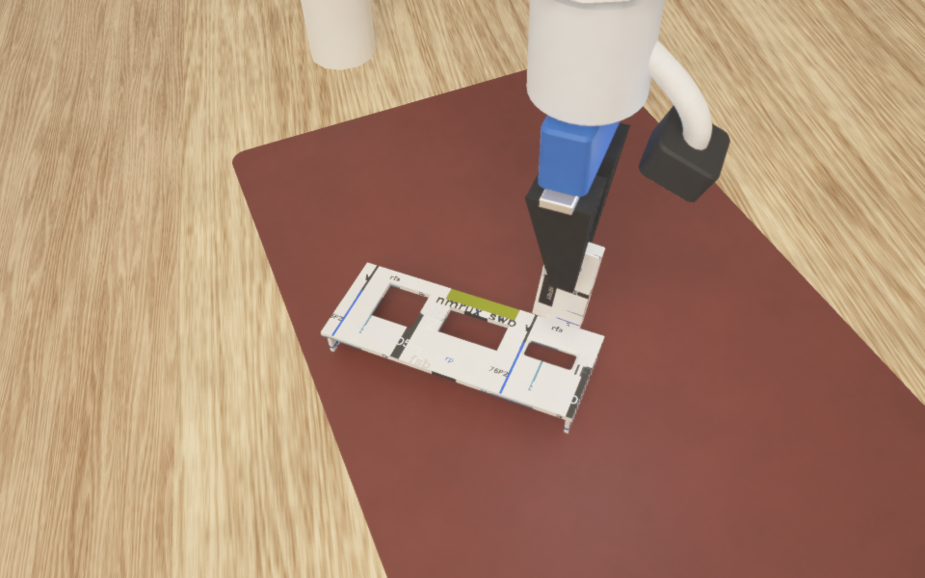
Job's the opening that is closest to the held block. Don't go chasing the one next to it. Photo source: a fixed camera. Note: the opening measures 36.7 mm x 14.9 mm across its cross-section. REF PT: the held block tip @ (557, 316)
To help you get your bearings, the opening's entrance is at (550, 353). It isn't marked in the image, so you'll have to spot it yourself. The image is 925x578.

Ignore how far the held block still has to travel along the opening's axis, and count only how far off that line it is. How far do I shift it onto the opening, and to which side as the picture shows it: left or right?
3 mm to the left
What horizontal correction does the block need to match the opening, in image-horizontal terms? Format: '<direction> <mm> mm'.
left 3 mm
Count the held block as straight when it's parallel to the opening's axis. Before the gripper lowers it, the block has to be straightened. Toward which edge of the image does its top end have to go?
Left
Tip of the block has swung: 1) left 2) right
1
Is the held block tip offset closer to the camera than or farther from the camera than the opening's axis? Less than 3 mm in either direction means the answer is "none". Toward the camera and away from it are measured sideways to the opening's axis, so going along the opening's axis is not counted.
none
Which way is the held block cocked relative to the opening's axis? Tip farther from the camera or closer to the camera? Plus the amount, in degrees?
7.3° closer
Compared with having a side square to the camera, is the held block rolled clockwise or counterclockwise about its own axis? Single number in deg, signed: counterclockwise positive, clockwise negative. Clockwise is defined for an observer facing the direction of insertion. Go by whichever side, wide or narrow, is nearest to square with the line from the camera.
-6.8
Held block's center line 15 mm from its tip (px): (562, 300)
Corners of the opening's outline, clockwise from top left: (530, 337), (578, 353), (571, 369), (522, 353)
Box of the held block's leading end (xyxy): [532, 303, 582, 329]
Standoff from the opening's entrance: 44 mm
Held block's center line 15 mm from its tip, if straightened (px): (559, 302)
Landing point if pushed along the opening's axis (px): (554, 354)
